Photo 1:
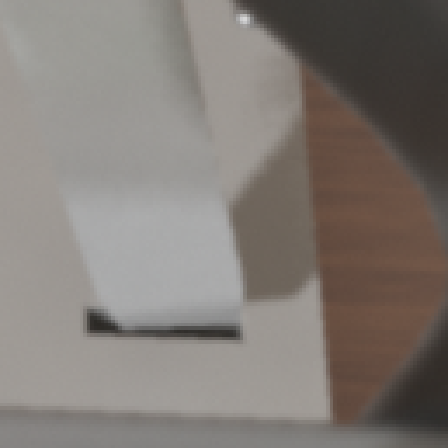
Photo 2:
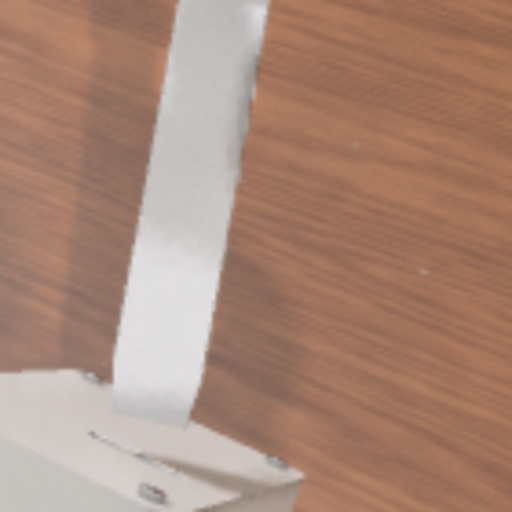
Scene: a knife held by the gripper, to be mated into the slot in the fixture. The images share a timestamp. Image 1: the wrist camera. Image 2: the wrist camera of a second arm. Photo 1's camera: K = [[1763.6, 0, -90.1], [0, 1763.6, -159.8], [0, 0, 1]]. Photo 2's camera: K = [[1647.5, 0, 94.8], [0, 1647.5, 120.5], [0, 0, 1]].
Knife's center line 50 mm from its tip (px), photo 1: (105, 60)
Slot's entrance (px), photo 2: (135, 454)
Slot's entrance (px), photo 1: (164, 322)
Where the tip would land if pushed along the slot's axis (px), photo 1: (176, 351)
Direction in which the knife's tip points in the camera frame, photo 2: [-0.18, 0.98, -0.05]
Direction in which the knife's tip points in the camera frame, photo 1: [0.24, 0.66, 0.72]
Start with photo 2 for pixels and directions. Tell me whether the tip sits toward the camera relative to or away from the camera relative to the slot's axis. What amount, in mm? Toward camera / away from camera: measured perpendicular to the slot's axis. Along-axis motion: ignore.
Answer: Toward, 4 mm
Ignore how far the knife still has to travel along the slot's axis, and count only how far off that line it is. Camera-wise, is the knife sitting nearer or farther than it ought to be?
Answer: nearer
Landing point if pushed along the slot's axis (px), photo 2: (134, 459)
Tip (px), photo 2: (148, 420)
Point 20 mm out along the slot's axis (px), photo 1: (175, 232)
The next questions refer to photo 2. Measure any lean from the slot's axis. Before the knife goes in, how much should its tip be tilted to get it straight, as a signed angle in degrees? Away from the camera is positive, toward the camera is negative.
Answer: +3°
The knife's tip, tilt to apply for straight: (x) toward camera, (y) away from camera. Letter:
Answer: y
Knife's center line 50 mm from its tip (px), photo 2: (203, 115)
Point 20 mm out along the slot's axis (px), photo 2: (178, 340)
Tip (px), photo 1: (180, 324)
